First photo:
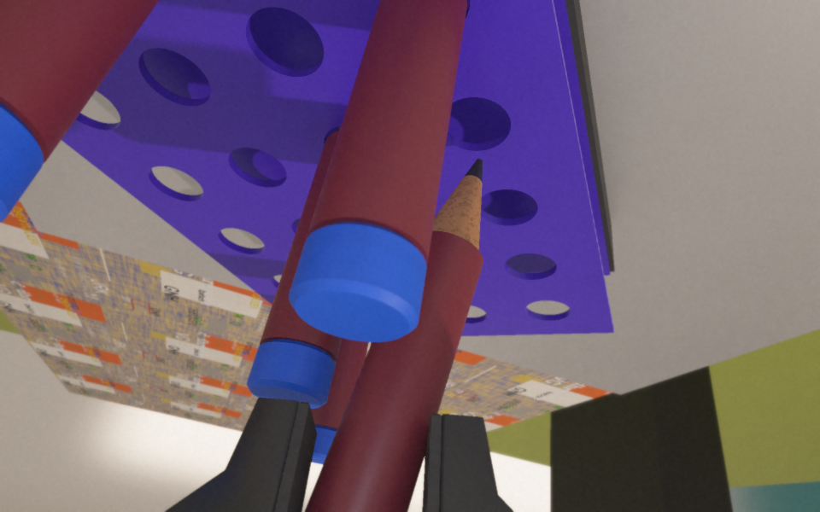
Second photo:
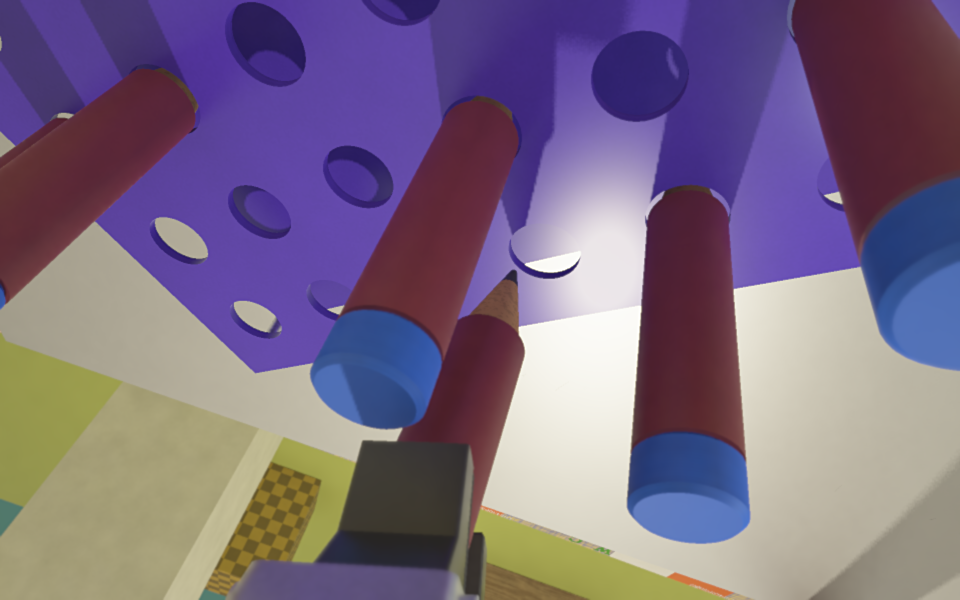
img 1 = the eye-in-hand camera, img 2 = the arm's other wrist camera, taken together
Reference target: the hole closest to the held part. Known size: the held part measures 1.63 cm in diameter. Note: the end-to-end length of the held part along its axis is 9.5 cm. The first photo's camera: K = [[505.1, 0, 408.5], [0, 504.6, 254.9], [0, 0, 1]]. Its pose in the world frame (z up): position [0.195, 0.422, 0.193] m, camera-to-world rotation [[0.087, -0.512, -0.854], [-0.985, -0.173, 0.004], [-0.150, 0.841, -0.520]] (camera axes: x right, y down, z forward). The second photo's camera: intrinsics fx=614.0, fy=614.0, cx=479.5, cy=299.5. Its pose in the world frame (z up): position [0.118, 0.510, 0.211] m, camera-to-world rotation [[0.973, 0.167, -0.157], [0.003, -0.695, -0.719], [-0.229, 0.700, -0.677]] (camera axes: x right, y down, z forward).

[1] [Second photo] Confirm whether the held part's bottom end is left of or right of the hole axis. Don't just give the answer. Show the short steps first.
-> Leading end at [513, 272], hole at [544, 252]
Gap along the axis ≈ 5.3 mm
Pushed straight in, it lands at [518, 257]
Its miss has a component of 23.9 px left
Scale that way ≈ 4.17 px/mm
Offset = 23.9 / 4.17 = 5.7 mm
Final answer: Left
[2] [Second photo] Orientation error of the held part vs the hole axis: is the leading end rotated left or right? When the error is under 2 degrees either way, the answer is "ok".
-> Right
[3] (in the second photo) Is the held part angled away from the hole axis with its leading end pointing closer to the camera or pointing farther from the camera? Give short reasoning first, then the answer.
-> If it were straight, the held part would be seen about 44° from end-on
It's seen about 34° from end-on
Its rear end leans 44 - 34 = 10° closer to the camera, so its leading end points farther from the camera
Final answer: Farther
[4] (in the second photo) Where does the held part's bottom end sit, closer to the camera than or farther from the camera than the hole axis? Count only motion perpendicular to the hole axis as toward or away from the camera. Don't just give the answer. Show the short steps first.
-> The second photo: leading end at [513, 272], hole at [544, 252]
The first photo: leading end at [479, 161], hole at [474, 125]
Let g be the gap along the axis, d the offset away from the second photo's camera, and s the offset to the right in the second photo
s ≈ -5.7 mm
In the second photo it looks 6.2 mm out along the axis: 0.66 g + 0.75 d + 0.02 s = 6.2
In the first photo it looks 2.2 mm across the axis (right is positive): 0.97 d + 0.24 s = 2.2
Solving: g = 5.4 mm, d = 3.7 mm
Final answer: Farther
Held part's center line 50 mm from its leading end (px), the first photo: [416, 342]
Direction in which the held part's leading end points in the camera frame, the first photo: [0.32, -0.81, 0.49]
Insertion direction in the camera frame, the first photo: [0.15, -0.84, 0.52]
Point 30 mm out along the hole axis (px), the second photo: [520, 347]
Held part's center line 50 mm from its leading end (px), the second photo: [455, 425]
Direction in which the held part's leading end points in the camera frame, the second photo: [0.24, -0.57, 0.79]
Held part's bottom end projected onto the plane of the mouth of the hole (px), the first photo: [481, 145]
